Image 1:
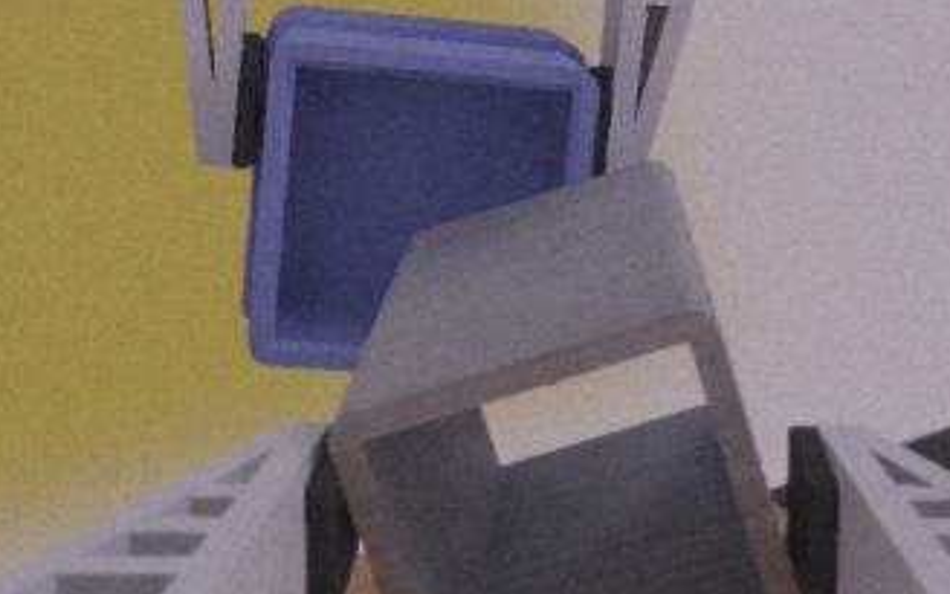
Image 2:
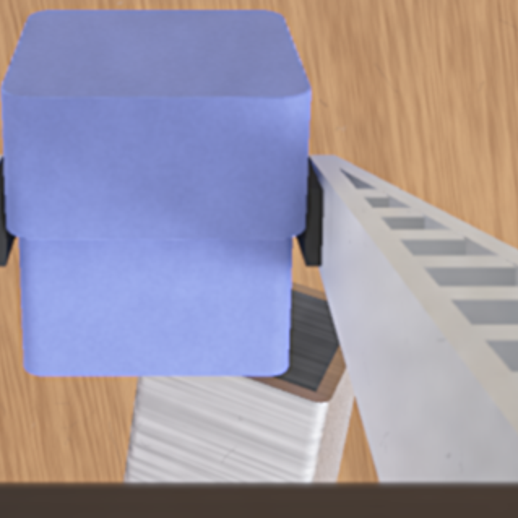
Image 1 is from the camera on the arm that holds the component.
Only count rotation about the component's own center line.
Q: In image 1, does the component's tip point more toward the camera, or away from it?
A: away
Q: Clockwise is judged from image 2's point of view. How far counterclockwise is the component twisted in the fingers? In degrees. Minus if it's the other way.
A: -17.7
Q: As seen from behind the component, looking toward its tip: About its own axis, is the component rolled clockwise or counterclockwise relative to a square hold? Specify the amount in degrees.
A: counterclockwise, 17.7°
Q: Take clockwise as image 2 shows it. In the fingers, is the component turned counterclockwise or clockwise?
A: clockwise
